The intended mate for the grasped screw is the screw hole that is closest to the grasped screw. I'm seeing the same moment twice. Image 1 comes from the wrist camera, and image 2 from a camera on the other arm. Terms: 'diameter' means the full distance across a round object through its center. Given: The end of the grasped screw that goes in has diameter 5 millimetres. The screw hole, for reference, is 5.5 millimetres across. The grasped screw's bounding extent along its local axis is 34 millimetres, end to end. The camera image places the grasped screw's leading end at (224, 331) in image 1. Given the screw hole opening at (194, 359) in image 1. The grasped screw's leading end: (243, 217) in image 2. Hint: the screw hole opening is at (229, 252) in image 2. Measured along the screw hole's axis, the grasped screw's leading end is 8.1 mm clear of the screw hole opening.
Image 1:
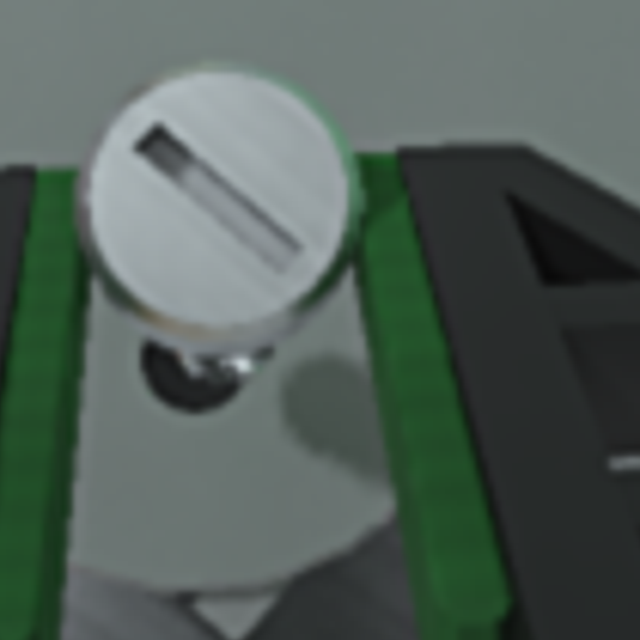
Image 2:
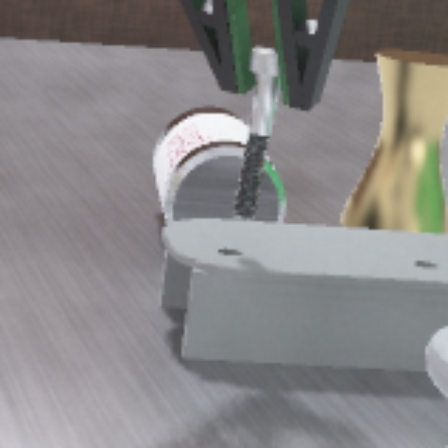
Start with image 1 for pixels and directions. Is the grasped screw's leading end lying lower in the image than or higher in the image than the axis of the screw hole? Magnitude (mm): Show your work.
Bottom at (224, 331), screw hole at (194, 359)
Gap along the axis ≈ 8.1 mm
Pushed straight in, it lands at (228, 342)
Its miss has a component of 16.9 px up in the image
Scale that way ≈ 20.02 px/mm
Offset = 16.9 / 20.02 = 0.8 mm
Final answer: Higher, 0.8 mm

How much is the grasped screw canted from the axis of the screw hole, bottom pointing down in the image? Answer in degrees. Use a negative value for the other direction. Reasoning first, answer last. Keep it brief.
Bottom at (224, 331)
30 mm back along its center line: (219, 221)
If it were straight, that would be at (206, 276)
The difference has a component of 55.3 px up in the image
At about 28.71 px/mm, that's 55.3 / 28.71 = 1.9 mm
Its rear end leans asin(1.9 / 30) = 4° that way, so its bottom points down in the image
Final answer: +4

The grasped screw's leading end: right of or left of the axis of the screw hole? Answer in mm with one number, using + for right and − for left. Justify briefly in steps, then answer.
Bottom at (224, 331), screw hole at (194, 359)
Gap along the axis ≈ 8.1 mm
Pushed straight in, it lands at (228, 342)
Its miss has a component of 33.3 px right
Scale that way ≈ 20.16 px/mm
Offset = 33.3 / 20.16 = 1.7 mm
Final answer: +1.7
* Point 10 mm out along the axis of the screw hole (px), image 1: (187, 347)
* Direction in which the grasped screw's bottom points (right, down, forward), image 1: [0.03, 0.30, 0.95]
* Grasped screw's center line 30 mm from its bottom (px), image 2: (270, 73)
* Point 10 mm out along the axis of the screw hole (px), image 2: (236, 206)
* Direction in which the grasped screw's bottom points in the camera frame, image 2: [-0.14, 0.91, 0.40]
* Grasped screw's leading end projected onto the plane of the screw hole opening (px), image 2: (238, 253)

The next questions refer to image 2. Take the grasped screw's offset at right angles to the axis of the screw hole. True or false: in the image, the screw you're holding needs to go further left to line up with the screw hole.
True

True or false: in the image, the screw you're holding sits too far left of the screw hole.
False
